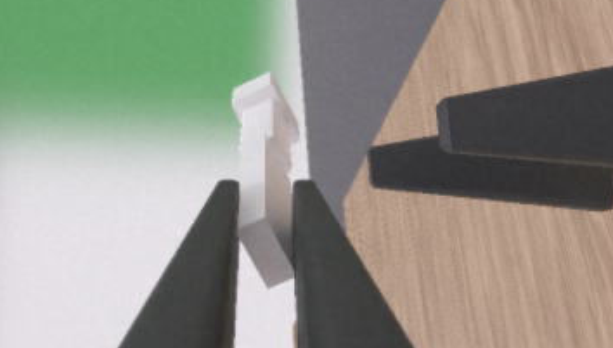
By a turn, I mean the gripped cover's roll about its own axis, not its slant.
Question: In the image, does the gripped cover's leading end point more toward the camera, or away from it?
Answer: away
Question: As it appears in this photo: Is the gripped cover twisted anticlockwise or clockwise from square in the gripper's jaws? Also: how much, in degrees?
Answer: anticlockwise, 26.4°
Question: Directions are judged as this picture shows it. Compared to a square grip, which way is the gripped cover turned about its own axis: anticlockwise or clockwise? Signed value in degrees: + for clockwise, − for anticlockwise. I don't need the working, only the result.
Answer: -26.4
